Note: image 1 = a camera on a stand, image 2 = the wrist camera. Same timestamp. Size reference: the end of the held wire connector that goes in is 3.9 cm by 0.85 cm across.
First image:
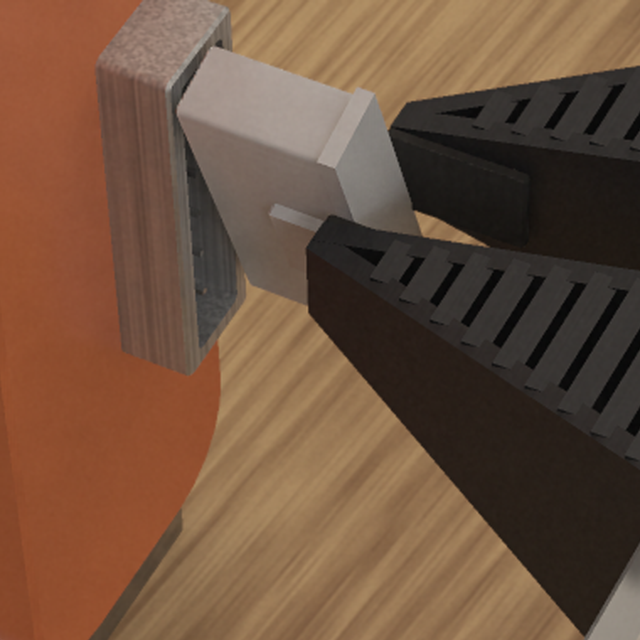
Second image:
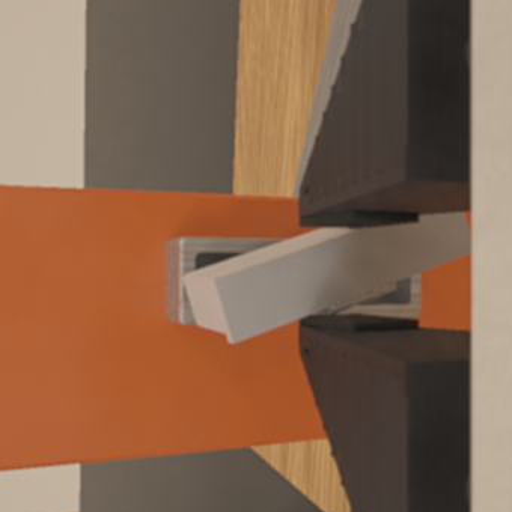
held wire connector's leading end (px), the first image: x=230, y=169
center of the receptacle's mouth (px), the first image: x=210, y=198
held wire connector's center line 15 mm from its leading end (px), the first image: x=357, y=215
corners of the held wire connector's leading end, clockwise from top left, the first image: x=211, y=41, x=283, y=222, x=249, y=286, x=172, y=111
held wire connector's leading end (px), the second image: x=300, y=262
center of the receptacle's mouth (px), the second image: x=309, y=280
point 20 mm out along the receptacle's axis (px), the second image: x=370, y=282
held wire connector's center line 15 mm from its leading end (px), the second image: x=342, y=264
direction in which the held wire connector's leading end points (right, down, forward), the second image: [-0.41, -0.02, 0.91]
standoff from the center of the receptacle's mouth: 1.0 mm
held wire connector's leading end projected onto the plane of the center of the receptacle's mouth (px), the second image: x=297, y=262
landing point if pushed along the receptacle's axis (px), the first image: x=222, y=166
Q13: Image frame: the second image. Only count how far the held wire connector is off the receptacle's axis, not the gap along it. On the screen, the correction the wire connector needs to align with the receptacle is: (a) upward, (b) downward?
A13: (b) downward
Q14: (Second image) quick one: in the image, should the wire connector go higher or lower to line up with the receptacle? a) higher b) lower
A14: b
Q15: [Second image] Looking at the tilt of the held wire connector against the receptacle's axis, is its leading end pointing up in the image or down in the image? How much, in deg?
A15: up, 1°
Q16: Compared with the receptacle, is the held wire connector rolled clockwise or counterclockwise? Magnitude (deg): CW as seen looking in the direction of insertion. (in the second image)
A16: counterclockwise, 18°
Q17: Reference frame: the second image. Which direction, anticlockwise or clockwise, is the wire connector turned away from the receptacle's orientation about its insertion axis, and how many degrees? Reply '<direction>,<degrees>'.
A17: anticlockwise,18
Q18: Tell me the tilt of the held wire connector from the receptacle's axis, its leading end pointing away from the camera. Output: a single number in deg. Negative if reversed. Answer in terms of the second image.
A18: 1
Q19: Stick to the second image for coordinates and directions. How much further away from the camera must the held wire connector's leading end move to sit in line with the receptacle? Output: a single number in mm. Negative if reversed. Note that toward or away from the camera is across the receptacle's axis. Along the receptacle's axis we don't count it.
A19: 2.3
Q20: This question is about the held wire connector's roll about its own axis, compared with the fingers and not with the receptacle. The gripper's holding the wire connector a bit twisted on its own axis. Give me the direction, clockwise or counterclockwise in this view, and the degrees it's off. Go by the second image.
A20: Counterclockwise, 18°
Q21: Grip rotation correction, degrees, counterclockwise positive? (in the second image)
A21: -18°
